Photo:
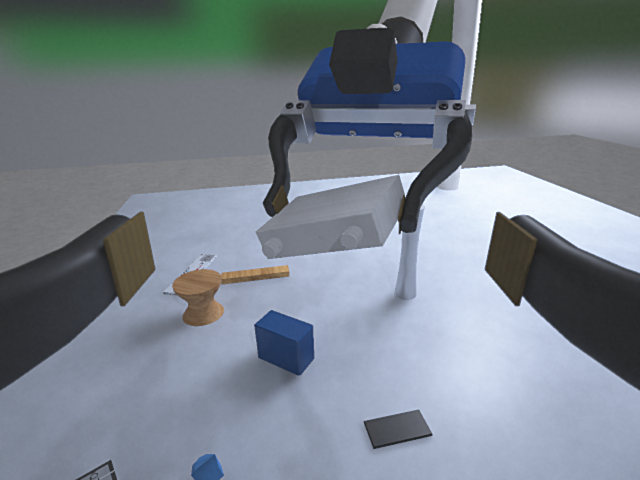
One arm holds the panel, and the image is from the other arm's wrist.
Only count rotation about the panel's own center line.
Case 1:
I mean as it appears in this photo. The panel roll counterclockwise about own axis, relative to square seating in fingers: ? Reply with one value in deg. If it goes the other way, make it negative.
+18

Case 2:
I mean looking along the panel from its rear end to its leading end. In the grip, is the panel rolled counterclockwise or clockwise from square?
clockwise
